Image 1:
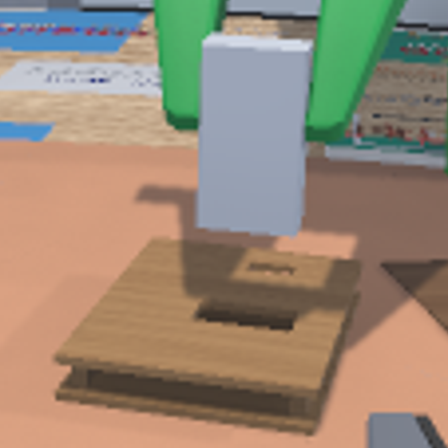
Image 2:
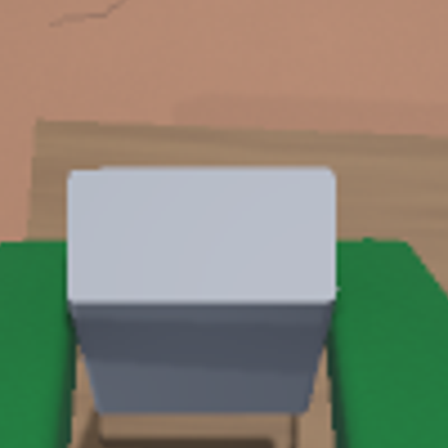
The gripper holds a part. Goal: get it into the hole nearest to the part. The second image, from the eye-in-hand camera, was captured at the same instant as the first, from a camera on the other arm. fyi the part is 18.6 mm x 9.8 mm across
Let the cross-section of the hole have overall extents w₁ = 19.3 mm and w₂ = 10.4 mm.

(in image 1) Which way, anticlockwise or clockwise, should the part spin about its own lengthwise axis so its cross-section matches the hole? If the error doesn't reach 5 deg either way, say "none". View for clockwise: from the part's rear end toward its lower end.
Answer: none
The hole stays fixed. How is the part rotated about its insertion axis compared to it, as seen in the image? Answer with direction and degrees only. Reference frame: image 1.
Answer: counterclockwise 2.9 degrees
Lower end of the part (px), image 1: x=249, y=223
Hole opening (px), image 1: x=245, y=315
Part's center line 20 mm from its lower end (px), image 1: x=254, y=120
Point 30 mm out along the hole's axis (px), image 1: x=253, y=164
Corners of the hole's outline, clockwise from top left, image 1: x=202, y=299, x=300, y=311, x=291, y=331, x=190, y=319
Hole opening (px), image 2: x=200, y=401
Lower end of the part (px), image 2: x=202, y=360
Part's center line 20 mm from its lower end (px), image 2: x=201, y=295
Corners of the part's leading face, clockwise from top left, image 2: x=97, y=307, x=307, y=306, x=309, y=414, x=95, y=414
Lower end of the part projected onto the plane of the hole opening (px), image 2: x=202, y=402
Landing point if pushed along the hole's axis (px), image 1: x=244, y=315
